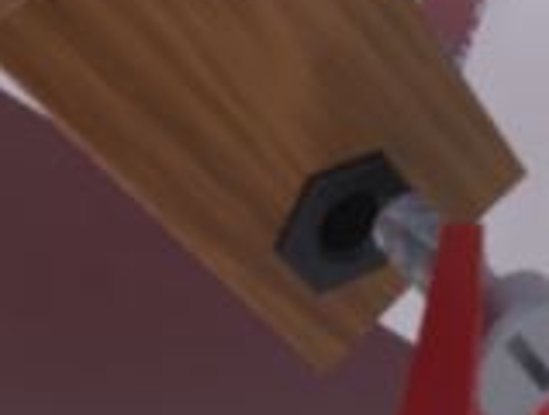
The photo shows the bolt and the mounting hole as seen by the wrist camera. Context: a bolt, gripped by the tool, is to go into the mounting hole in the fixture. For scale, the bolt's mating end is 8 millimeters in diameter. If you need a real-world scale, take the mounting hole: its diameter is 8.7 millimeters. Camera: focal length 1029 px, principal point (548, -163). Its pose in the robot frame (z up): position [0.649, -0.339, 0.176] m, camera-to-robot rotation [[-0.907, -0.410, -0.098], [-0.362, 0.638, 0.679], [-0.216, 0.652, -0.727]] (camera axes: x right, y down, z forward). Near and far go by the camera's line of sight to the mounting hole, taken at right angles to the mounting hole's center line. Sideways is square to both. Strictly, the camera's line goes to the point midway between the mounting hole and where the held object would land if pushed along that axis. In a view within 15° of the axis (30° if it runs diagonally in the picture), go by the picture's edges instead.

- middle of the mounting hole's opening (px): (353, 227)
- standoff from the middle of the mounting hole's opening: 0.3 cm

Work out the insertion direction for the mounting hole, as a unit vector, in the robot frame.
[0.57, 0.55, -0.61]

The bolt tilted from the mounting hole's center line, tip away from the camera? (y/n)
yes

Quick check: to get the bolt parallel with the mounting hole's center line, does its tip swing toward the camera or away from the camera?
toward

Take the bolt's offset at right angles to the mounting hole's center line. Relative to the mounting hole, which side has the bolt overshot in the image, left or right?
Right

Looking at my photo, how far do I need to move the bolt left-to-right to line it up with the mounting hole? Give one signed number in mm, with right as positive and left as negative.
-5 mm

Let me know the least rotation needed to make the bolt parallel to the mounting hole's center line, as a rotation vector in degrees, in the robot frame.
[-2, 0, -2]

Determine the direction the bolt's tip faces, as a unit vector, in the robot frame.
[0.55, 0.60, -0.59]
